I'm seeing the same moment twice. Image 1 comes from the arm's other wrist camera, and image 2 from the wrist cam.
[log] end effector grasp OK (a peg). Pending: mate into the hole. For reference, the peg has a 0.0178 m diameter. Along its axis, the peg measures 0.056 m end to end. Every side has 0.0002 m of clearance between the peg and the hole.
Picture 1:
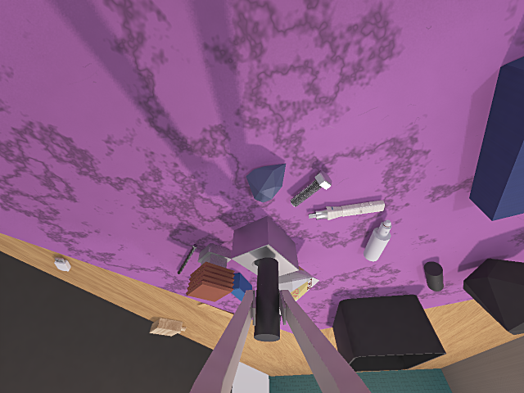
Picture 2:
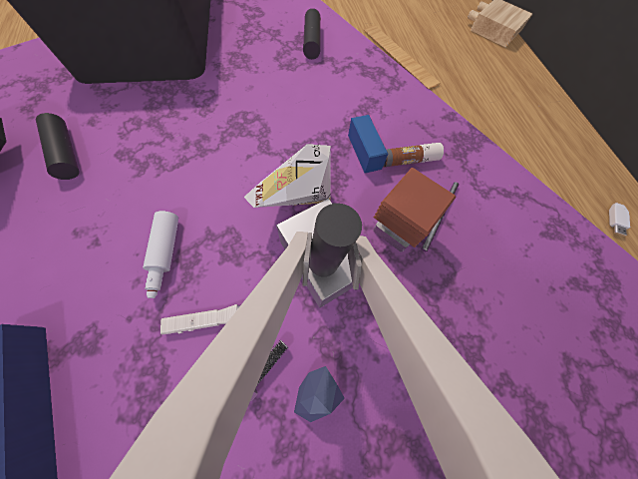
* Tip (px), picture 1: [268, 263]
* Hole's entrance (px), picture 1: [263, 264]
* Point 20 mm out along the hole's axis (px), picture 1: [264, 286]
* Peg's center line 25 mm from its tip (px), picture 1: [267, 291]
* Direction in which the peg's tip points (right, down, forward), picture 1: [0.04, -0.67, 0.74]
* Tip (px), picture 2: [323, 261]
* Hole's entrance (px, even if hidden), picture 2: [329, 246]
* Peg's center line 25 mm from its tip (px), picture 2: [328, 248]
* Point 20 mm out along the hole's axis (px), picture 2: [332, 233]
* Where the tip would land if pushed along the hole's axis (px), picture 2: [323, 264]
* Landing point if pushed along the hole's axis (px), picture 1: [268, 258]

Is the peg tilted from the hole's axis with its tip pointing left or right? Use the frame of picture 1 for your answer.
Right

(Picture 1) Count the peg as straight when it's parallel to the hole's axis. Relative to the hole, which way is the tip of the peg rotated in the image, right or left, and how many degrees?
Right, 3 degrees

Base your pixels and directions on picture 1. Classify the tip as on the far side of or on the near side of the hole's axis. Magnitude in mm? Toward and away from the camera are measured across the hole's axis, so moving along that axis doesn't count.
11 mm to the near side

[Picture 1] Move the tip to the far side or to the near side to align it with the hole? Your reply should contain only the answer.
Far side

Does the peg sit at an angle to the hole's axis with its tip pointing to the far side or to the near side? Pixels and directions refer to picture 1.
Far side

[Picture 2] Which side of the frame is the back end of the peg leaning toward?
Right

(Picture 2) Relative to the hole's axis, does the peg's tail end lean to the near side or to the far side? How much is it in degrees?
2° to the near side

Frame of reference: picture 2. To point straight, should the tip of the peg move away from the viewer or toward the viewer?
toward

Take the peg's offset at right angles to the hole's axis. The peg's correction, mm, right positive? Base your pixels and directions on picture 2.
2 mm

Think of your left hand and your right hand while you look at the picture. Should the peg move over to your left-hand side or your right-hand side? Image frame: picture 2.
It should move over to the right-hand side.
